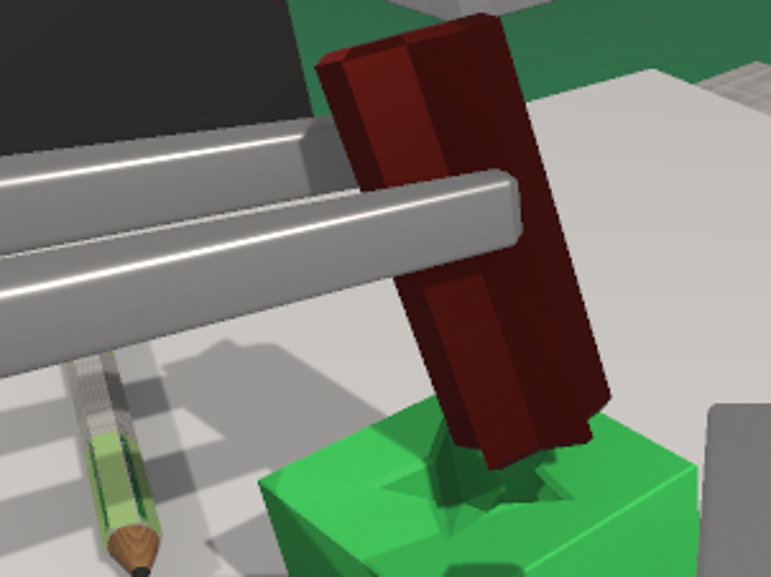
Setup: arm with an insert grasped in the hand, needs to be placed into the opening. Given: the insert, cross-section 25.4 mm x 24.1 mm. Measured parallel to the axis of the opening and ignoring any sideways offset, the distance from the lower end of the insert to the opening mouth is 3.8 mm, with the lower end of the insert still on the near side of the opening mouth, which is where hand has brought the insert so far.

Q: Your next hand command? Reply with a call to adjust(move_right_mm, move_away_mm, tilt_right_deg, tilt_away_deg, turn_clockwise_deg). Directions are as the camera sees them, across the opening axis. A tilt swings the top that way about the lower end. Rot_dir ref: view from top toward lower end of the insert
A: adjust(-9.6, -1.3, 10, -14, -15)
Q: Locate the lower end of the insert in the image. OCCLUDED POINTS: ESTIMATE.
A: (538, 437)
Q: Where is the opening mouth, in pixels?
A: (478, 471)
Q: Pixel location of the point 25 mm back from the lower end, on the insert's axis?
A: (485, 278)
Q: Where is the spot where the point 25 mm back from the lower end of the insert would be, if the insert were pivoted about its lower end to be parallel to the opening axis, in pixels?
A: (518, 287)
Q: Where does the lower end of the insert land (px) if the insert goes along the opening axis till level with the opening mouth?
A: (540, 457)
